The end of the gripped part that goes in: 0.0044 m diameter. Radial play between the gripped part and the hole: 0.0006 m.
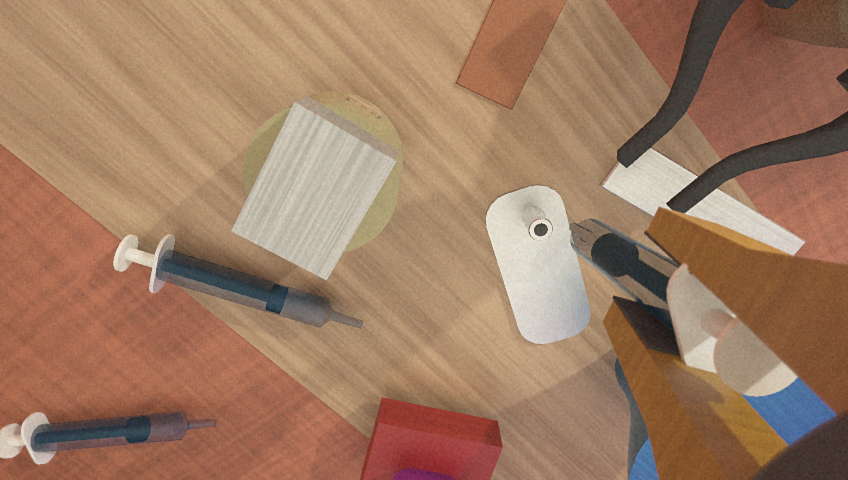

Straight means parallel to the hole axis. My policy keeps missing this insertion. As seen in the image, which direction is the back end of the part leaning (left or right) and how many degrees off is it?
Right, 2 degrees
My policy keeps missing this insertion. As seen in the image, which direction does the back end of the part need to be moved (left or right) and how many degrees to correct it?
Left, 2 degrees
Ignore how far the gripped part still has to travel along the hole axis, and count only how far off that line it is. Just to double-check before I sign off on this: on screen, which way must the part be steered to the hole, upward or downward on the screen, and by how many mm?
Downward, 5 mm
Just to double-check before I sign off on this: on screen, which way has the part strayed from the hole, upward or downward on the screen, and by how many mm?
Upward, 5 mm
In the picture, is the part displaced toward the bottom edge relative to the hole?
No
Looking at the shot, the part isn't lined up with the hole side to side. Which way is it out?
Right
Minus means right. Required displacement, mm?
9 mm
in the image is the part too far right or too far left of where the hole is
too far right
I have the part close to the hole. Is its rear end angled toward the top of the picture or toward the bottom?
Top
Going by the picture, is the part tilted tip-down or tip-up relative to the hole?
tip-down
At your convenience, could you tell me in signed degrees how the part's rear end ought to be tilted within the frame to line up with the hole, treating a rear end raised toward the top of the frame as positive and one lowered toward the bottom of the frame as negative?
-8°
